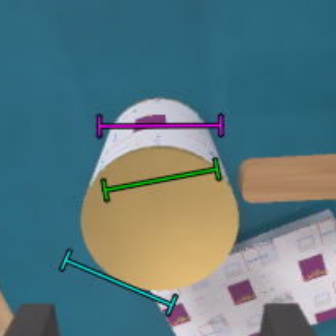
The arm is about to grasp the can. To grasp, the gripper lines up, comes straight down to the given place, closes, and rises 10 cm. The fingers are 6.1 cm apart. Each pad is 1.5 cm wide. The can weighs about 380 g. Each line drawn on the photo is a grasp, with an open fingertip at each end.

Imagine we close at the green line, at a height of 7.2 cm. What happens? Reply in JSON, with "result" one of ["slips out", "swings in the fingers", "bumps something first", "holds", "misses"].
{"result": "bumps something first"}
